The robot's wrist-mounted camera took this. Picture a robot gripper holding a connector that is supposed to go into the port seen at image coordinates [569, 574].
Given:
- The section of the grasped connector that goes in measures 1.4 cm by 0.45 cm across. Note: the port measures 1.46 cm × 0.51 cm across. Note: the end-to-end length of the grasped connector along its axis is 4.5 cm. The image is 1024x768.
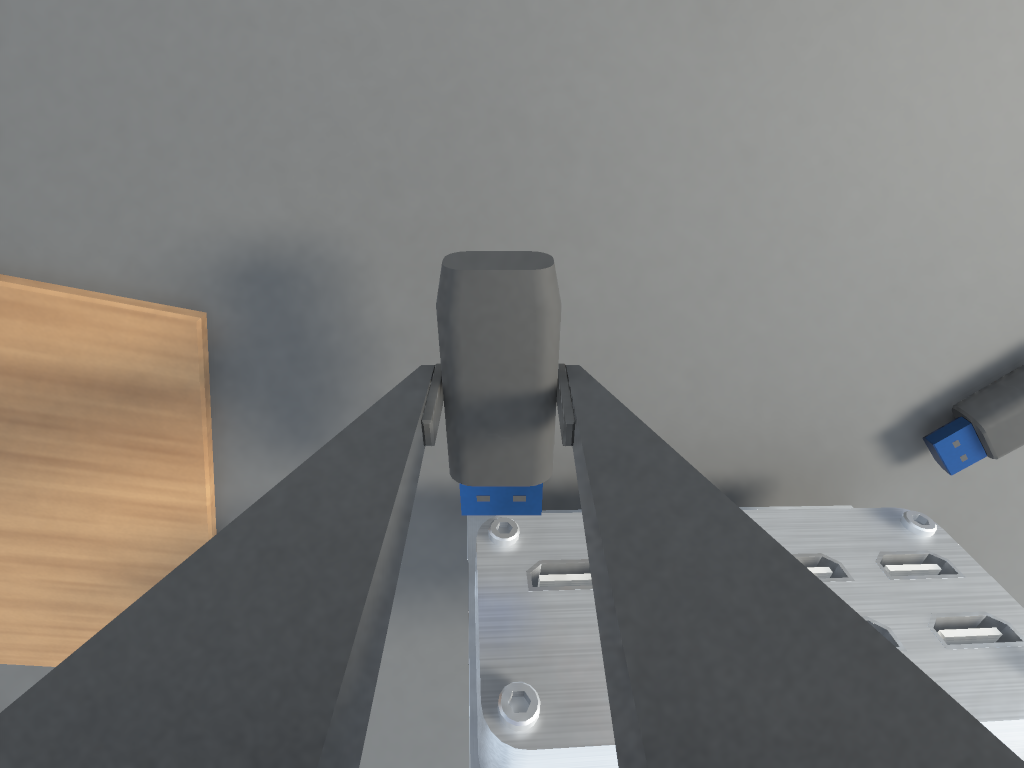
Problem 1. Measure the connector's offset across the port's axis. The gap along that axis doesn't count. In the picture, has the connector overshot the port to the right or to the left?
It has overshot to the left.

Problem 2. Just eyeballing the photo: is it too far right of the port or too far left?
It's too far left.

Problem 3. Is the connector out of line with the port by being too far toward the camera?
No

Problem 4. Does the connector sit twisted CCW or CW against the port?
It sits twisted 5° CW.

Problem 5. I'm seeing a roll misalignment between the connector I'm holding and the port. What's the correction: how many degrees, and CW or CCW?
5° CCW

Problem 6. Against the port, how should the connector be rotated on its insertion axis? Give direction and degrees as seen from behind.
Anticlockwise 5°

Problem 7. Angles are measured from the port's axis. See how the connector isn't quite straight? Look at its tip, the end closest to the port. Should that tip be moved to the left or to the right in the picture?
Left

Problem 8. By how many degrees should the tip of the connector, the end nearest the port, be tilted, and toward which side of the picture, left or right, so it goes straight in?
4° to the left

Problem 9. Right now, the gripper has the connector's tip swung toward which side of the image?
Right
